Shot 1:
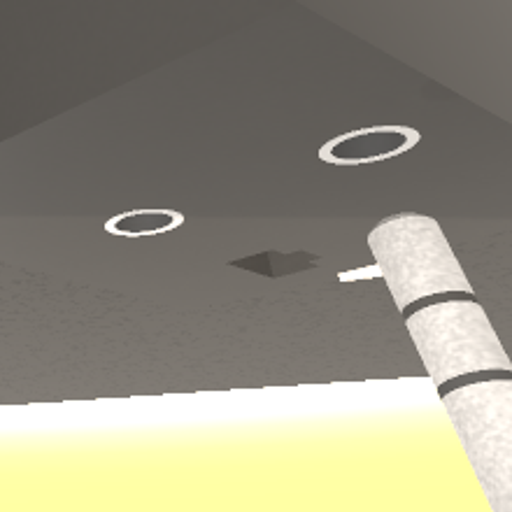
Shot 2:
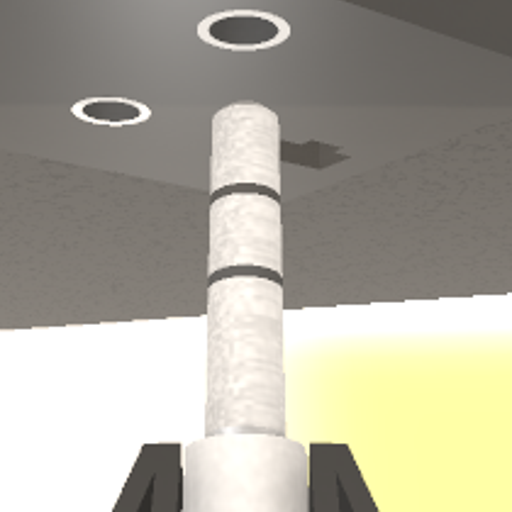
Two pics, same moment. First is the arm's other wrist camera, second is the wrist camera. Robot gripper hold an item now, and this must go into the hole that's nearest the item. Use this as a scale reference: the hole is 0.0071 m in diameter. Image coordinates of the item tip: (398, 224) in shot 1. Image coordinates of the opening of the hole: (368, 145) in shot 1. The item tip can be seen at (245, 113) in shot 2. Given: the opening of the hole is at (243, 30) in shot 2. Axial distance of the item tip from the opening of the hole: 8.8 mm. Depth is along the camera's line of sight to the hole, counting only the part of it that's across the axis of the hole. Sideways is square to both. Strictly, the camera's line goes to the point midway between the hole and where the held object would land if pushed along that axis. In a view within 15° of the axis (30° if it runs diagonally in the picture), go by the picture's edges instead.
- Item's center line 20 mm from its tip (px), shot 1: (495, 422)
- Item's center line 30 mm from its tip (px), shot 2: (245, 451)
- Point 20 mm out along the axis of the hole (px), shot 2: (242, 230)
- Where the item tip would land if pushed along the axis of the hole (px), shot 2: (245, 29)
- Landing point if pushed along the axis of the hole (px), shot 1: (371, 144)
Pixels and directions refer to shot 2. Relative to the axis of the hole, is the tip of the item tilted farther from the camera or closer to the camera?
Farther
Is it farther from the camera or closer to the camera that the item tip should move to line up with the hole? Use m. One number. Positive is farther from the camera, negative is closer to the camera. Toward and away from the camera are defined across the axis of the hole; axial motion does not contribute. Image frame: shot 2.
+0.0002
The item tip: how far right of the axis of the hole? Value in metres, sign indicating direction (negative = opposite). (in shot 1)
+0.0003
